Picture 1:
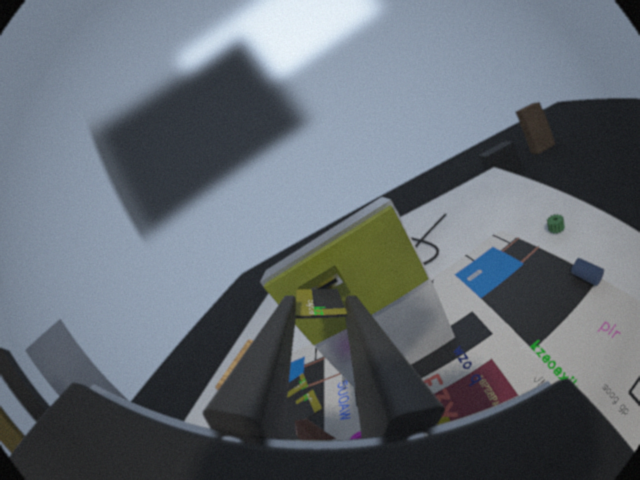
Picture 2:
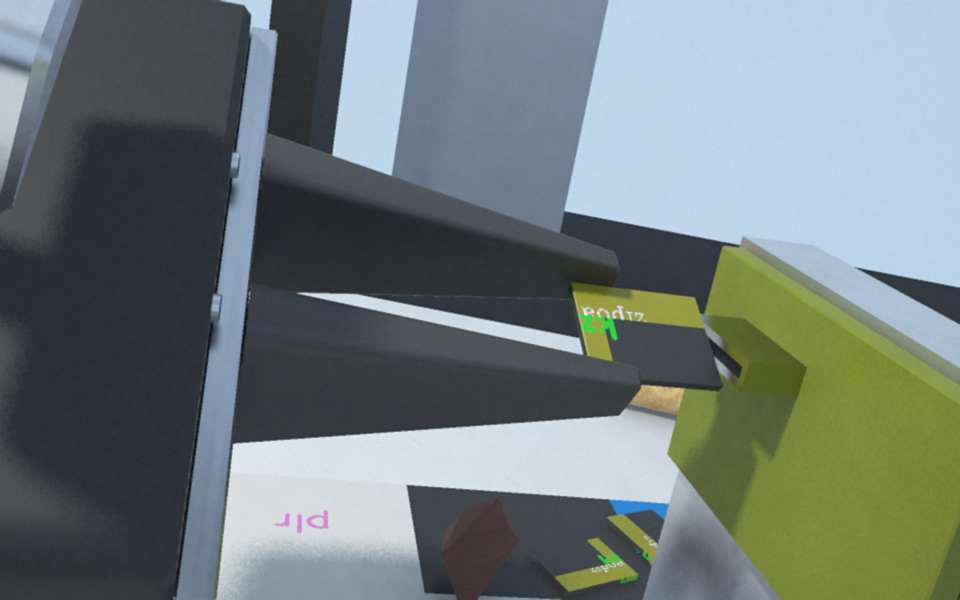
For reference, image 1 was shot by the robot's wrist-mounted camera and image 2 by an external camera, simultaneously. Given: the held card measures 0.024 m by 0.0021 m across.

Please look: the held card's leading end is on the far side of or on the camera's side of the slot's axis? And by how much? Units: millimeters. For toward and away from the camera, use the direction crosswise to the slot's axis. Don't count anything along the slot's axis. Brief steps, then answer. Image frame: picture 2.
Picture 2: leading end at (706, 343), slot at (715, 350)
Picture 1: leading end at (317, 290), slot at (319, 290)
Let g be the gap along the axis, d the offset away from picture 2's camera, and s the offset downward in picture 2
s ≈ -1.4 mm
In picture 2 it looks 2.0 mm out along the axis: 0.88 g + 0.48 d = 2.0
In picture 1 it looks -1.3 mm across the axis (right is positive): -0.62 d + 0.78 s = -1.3
Solving: g = 2.1 mm, d = 0.3 mm
Answer: 0.3 mm to the far side

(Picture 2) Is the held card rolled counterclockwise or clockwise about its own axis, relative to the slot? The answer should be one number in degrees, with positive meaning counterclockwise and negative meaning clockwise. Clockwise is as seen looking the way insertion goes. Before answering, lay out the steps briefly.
Across its leading end, its midline runs from (693, 300) to (721, 389)
Matched to the slot, that would run from (681, 323) to (735, 365)
So it's rolled about 33° clockwise
Answer: -33

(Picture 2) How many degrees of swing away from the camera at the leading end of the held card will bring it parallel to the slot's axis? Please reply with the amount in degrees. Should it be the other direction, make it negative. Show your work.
If it were straight, the held card would be seen about 62° from end-on
It's seen about 56° from end-on
Its rear end leans 62 - 56 = 6° towards the camera, so its leading end points away from the camera
Answer: -6
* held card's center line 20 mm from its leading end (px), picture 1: (319, 305)
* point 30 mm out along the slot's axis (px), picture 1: (320, 317)
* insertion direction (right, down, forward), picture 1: [-0.02, -0.26, 0.97]
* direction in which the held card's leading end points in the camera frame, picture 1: [-0.08, -0.17, 0.98]
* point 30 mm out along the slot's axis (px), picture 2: (591, 338)
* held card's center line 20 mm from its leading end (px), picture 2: (629, 335)
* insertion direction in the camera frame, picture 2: [0.96, 0.10, 0.25]
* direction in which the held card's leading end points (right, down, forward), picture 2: [0.93, 0.10, 0.35]
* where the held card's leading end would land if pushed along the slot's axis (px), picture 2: (715, 344)
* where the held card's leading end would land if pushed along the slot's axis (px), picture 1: (317, 289)
